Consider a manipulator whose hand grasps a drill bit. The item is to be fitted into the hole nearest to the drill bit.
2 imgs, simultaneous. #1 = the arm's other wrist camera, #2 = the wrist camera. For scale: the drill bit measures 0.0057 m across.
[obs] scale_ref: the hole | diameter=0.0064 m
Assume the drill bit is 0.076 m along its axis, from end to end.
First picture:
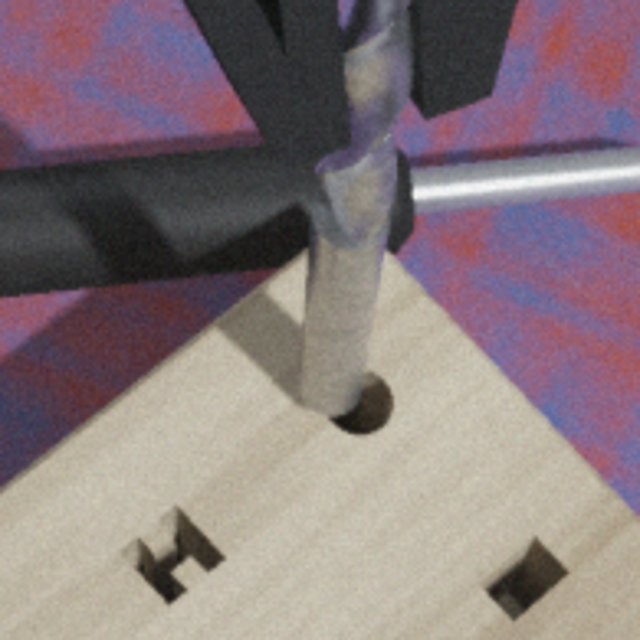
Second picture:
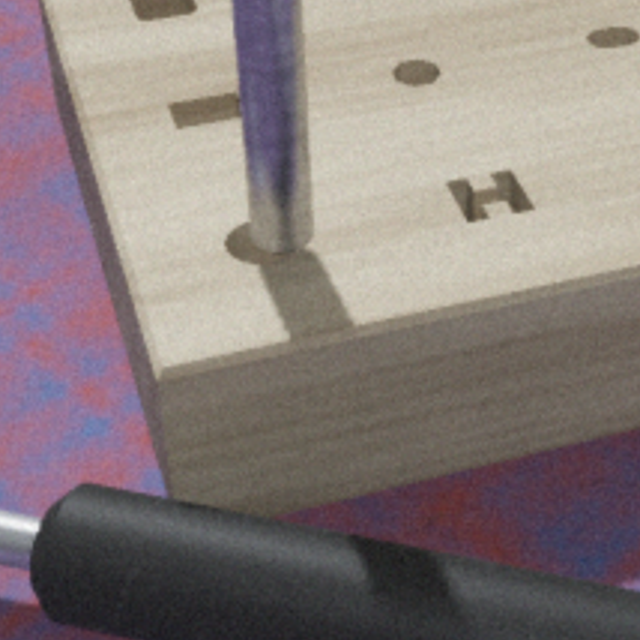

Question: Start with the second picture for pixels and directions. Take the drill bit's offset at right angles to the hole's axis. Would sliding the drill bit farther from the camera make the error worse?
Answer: No
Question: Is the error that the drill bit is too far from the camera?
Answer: No
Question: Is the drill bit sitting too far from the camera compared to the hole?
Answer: No
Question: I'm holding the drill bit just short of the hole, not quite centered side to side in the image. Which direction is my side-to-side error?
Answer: Rightward.
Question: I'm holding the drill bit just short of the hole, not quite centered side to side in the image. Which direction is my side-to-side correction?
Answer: Leftward.
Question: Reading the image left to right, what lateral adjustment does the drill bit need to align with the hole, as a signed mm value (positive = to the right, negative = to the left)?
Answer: -2.0 mm
